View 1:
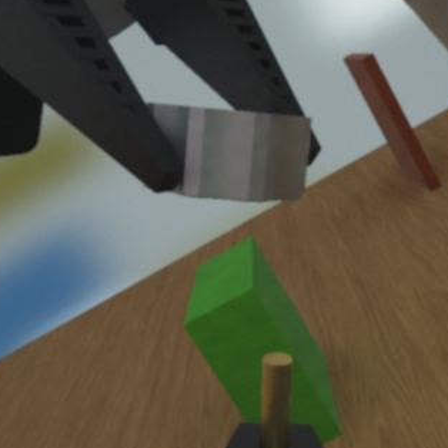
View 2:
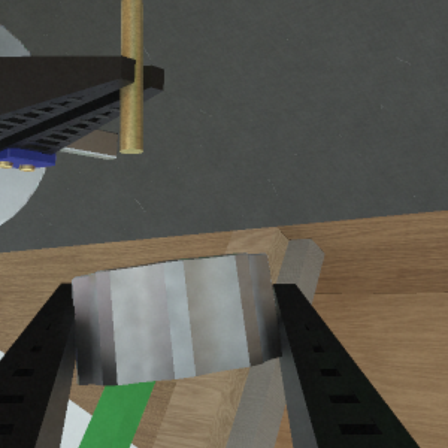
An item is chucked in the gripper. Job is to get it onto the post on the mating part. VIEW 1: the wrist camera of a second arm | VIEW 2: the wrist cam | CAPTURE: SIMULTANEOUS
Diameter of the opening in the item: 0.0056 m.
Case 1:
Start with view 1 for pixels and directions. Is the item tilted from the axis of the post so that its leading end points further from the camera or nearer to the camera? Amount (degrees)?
4° nearer
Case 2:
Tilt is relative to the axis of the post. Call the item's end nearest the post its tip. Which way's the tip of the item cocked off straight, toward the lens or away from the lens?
Toward
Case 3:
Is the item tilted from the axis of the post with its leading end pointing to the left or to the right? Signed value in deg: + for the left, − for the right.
4
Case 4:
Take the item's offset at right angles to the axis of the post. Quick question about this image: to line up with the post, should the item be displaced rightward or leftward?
It should be displaced rightward.
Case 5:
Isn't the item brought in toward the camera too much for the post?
No
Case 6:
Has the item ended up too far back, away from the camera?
Yes
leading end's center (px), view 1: x=223, y=189
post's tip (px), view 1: x=277, y=359
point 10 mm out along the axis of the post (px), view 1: x=279, y=306
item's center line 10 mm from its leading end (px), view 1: x=227, y=141
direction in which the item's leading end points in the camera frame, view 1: [-0.09, 0.99, 0.12]
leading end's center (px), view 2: x=170, y=266
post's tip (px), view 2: x=131, y=151
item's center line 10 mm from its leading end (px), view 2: x=177, y=327
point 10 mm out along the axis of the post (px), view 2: x=131, y=196
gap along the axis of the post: 2.64 cm
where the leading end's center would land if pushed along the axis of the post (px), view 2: x=168, y=121
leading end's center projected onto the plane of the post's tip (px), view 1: x=222, y=308
